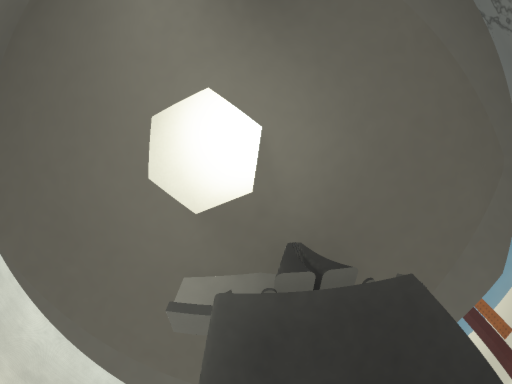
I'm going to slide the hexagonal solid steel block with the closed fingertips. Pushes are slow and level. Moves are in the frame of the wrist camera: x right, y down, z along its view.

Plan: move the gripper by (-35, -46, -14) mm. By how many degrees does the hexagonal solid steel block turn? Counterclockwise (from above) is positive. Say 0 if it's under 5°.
0
